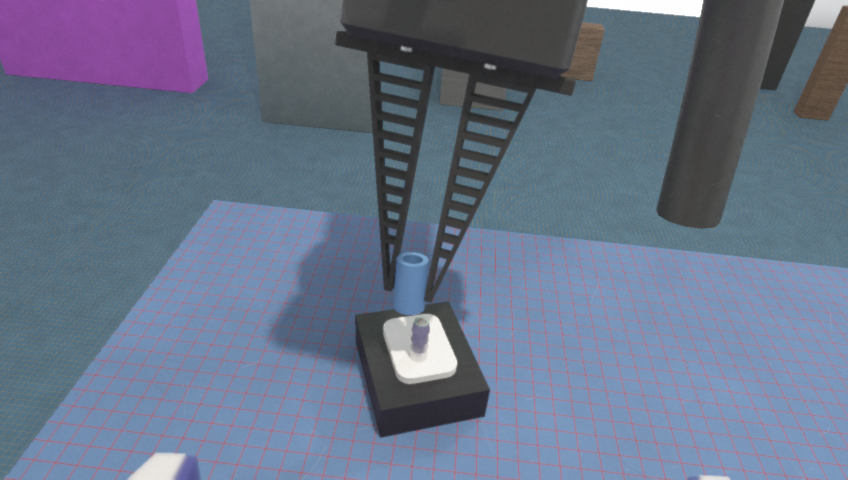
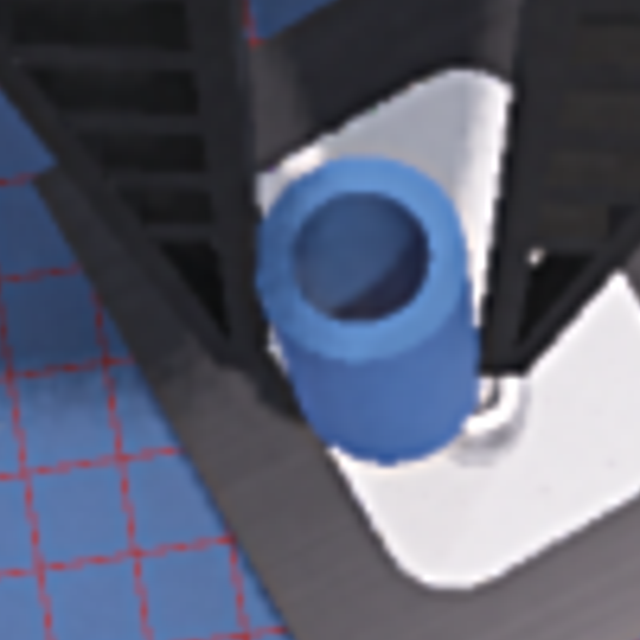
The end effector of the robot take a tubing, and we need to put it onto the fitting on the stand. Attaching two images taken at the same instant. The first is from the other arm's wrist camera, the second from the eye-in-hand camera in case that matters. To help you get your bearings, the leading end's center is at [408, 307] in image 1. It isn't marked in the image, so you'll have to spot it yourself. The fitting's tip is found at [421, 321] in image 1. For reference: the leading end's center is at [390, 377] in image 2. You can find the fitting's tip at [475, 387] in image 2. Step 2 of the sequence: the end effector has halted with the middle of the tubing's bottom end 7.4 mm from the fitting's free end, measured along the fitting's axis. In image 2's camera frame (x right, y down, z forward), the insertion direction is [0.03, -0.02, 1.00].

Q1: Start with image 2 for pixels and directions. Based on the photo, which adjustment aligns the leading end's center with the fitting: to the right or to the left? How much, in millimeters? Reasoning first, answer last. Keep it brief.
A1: Leading end at [390, 377], fitting at [475, 387]
Gap along the axis ≈ 7.4 mm
Pushed straight on, it lands at [393, 387]
Its miss has a component of 82.0 px to the left
Scale that way ≈ 11.88 px/mm
Offset = 82.0 / 11.88 = 6.9 mm
=> right, 6.9 mm
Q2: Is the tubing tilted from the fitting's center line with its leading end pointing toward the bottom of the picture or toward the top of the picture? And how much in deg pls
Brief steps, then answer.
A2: Leading end at [390, 377]
20 mm back along its center line: [368, 289]
If it were straight, that would be at [378, 343]
The difference has a component of 54.4 px toward the top of the picture
At about 13.82 px/mm, that's 54.4 / 13.82 = 3.9 mm
Its tail end leans asin(3.9 / 20) = 11° that way, so its leading end points toward the bottom of the picture
=> down, 11°
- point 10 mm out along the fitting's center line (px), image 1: [422, 306]
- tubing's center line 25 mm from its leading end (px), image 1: [412, 261]
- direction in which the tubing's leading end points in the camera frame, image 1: [-0.08, 0.91, 0.41]
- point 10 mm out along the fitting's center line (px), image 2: [475, 372]
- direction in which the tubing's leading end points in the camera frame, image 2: [0.07, 0.18, 0.98]
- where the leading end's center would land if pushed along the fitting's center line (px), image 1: [408, 318]
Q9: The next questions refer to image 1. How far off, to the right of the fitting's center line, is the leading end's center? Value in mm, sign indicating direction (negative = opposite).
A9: -6.8
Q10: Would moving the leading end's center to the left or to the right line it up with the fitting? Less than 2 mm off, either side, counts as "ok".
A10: right
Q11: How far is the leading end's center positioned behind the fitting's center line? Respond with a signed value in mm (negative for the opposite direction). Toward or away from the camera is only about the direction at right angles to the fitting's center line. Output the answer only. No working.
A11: 1.4
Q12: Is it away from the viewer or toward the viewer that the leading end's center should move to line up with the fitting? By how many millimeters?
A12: toward, 1.4 mm
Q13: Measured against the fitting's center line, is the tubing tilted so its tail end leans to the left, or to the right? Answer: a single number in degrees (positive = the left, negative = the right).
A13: 0
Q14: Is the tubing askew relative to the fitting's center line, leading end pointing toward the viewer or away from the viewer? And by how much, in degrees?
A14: toward, 12°
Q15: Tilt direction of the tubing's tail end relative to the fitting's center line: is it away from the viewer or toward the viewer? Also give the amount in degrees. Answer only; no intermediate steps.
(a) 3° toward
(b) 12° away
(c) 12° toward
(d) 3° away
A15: b
